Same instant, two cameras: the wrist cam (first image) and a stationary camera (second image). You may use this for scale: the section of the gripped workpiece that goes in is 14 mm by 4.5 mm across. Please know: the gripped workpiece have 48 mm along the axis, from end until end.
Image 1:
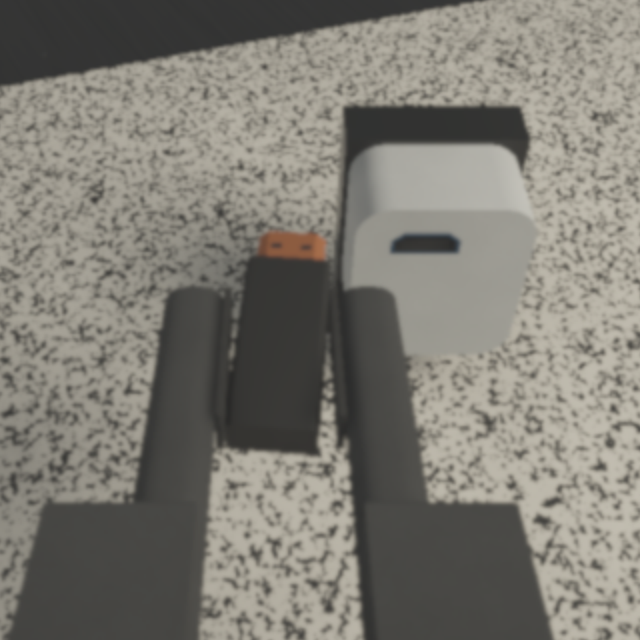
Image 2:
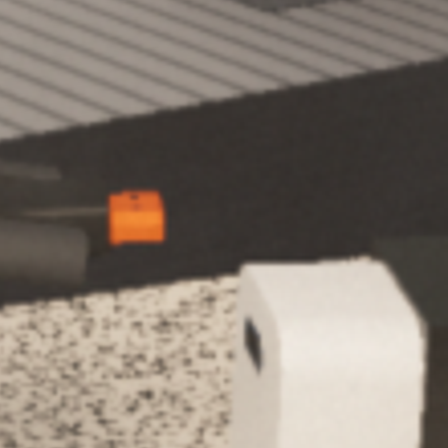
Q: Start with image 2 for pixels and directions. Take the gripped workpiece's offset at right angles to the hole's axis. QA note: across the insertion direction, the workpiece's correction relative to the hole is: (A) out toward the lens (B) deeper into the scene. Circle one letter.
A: A

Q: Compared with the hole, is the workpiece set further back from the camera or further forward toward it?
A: Further back

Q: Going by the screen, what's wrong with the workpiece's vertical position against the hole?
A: It's high

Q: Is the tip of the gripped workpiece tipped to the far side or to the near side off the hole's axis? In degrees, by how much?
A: near side, 6°

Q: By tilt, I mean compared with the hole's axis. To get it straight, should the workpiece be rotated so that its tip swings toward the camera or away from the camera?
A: Away from the camera
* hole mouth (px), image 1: (425, 243)
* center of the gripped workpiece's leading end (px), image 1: (292, 238)
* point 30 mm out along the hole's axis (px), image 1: (442, 345)
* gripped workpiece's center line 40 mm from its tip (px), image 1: (275, 400)
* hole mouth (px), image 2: (253, 343)
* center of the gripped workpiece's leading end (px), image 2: (160, 214)
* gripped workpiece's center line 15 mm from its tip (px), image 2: (73, 217)
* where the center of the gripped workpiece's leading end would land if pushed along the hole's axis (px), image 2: (225, 213)
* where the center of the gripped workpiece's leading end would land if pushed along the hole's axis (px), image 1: (292, 202)

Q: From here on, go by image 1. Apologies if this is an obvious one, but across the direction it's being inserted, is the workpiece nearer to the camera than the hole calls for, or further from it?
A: nearer
